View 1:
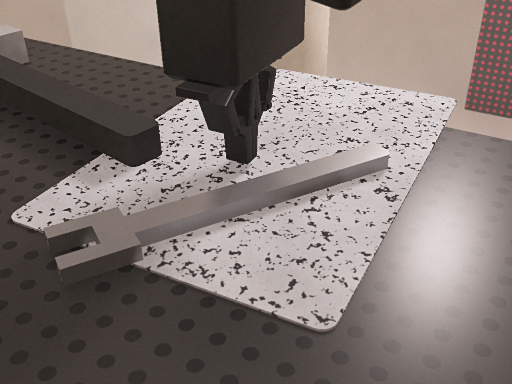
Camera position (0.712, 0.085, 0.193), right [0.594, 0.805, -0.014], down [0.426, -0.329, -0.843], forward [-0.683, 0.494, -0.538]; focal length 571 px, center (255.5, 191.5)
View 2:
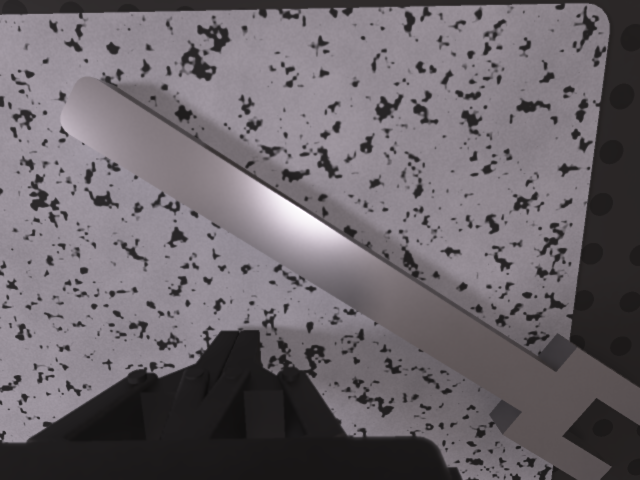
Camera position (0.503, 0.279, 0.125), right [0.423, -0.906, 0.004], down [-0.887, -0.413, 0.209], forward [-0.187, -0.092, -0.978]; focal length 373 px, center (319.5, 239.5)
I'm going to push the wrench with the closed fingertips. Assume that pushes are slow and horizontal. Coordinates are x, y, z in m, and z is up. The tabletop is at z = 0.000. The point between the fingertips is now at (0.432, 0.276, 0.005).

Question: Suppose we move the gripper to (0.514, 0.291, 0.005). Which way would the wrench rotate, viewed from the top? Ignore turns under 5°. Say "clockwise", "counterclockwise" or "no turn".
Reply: clockwise

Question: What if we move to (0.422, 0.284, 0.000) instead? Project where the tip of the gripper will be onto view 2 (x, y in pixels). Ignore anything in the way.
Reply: (212, 361)
